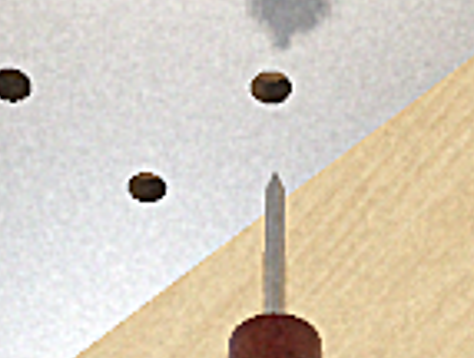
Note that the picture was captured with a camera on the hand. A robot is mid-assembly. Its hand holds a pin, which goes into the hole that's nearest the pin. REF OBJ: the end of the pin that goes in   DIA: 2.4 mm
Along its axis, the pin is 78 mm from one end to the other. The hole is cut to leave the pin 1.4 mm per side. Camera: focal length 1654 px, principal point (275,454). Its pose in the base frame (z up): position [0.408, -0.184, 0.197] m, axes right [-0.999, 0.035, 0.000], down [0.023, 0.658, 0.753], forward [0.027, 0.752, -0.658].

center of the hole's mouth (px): (271,87)
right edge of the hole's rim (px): (291,87)
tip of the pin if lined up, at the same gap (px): (270,182)
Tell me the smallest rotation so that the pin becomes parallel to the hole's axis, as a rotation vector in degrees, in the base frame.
[0, 0, 0]
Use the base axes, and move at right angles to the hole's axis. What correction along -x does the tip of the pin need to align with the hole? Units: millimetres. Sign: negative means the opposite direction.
-0.5
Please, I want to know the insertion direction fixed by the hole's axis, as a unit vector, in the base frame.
[0.00, 0.00, -1.00]
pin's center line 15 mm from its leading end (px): (275,259)
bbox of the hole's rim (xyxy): [250, 70, 291, 104]
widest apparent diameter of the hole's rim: 41 px
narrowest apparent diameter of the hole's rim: 34 px
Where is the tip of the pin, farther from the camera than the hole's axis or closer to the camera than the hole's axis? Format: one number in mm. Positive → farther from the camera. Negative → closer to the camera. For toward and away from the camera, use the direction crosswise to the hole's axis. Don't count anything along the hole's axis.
-1.5
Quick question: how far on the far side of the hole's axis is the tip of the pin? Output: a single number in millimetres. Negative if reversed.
-1.5
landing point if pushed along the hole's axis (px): (275,77)
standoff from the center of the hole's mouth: 18.1 mm
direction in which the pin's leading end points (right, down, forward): [0.00, -0.75, 0.66]
